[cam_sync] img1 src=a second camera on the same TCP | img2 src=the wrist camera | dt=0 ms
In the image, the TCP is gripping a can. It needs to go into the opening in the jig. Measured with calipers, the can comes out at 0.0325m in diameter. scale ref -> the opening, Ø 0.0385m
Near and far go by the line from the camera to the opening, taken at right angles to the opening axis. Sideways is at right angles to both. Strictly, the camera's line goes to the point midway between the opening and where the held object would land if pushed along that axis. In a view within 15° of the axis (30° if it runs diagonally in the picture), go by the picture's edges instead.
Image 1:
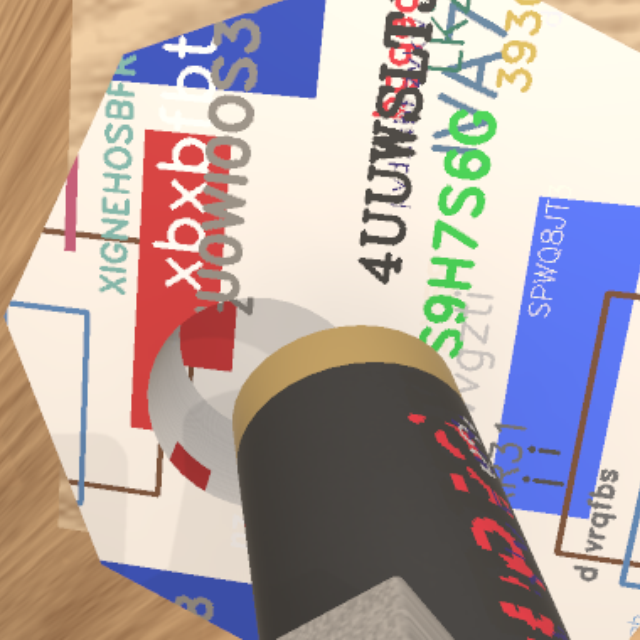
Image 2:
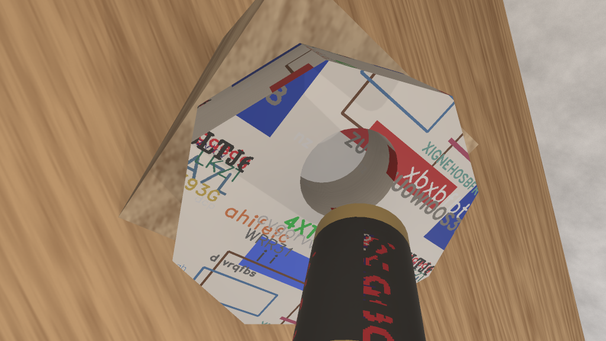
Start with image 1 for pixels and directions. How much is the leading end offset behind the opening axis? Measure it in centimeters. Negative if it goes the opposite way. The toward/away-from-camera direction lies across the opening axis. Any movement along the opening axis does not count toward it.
-1.04

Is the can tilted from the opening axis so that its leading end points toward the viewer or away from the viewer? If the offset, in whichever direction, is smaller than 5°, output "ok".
Toward

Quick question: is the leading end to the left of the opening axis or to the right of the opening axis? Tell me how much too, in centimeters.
Right, 1.26 cm

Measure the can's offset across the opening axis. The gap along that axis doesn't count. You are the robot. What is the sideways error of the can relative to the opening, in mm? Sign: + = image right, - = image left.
+12.6 mm
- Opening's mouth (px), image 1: (259, 406)
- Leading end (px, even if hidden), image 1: (341, 404)
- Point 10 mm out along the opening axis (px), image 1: (252, 434)
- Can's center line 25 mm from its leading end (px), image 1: (381, 547)
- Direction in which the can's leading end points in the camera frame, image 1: [-0.08, -0.54, 0.84]
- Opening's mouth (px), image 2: (350, 176)
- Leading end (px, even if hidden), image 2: (360, 237)
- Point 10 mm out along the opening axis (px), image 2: (359, 189)
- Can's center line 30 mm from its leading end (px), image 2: (359, 308)
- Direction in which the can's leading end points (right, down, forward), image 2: [0.17, -0.48, 0.86]
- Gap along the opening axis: 1.61 cm
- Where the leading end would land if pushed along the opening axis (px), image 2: (345, 211)
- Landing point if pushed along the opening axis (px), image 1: (343, 361)

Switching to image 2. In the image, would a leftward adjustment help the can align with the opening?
No

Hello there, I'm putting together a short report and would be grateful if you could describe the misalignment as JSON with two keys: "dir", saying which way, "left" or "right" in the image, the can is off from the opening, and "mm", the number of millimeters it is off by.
{"dir": "left", "mm": 8.8}
